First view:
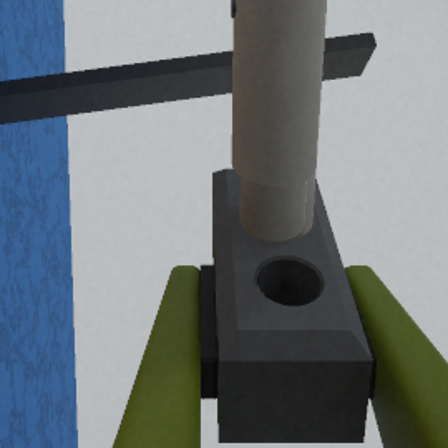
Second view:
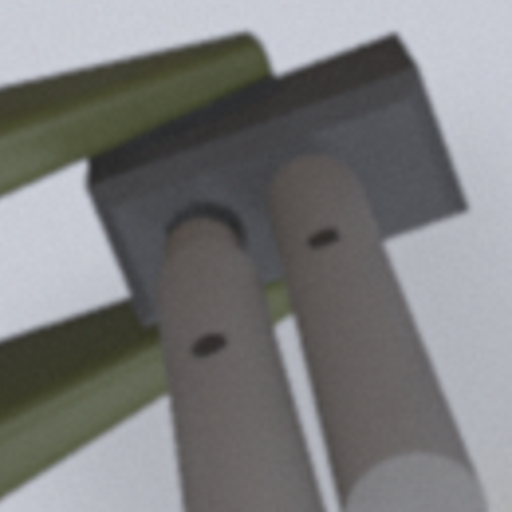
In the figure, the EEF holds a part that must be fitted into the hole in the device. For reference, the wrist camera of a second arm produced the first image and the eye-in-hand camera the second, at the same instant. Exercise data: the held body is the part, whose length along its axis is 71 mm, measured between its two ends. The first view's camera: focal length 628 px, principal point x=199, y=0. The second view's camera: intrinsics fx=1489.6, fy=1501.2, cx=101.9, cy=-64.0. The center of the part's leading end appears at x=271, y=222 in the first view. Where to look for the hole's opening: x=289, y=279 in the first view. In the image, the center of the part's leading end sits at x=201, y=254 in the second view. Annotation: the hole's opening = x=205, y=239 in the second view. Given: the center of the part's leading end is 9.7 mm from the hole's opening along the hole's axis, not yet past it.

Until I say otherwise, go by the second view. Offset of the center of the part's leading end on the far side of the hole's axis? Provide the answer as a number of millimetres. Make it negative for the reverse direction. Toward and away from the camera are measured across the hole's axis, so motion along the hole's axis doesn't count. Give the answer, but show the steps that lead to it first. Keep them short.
The second view: tip at x=201, y=254, hole at x=205, y=239
The first view: tip at x=271, y=222, hole at x=289, y=279
Let g be the gap along the axis, d the offset away from the second view's camera, and s the offset to the right in the second view
s ≈ -0.7 mm
In the second view it looks 1.6 mm out along the axis: 0.42 g + 0.91 d = 1.6
In the first view it looks 6.9 mm out along the axis: 0.75 g - 0.04 d + 0.66 s = 6.9
Solving: g = 9.7 mm, d = -2.7 mm
=> -2.7

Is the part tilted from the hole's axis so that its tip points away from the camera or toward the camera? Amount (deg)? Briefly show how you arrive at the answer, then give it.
If it were straight, the part would be seen about 25° from end-on
It's seen about 25° from end-on
Its back end leans 25 - 25 = 0°
=> 0°

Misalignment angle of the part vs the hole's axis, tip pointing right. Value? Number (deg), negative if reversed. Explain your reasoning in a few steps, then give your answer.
Tip at x=201, y=254
30 mm back along its center line: x=229, y=390
If it were straight, that would be at x=219, y=395
The difference has a component of 10.5 px right
At about 10.73 px/mm, that's 10.5 / 10.73 = 1.0 mm
Its back end leans asin(1.0 / 30) = 2° that way, so its tip points left
=> -2

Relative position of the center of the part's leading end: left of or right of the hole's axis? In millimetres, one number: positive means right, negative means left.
-0.7
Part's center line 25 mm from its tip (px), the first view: x=277, y=52
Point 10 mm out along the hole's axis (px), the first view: x=292, y=220
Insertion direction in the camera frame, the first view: [0.00, 0.95, 0.30]
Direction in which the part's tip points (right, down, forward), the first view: [0.00, 0.96, 0.27]
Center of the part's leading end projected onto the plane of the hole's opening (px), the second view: x=196, y=218
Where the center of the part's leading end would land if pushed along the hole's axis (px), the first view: x=269, y=279

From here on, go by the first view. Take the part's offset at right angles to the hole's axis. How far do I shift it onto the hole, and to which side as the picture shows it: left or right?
2.8 mm to the right

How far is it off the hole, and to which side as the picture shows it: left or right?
2.8 mm to the left
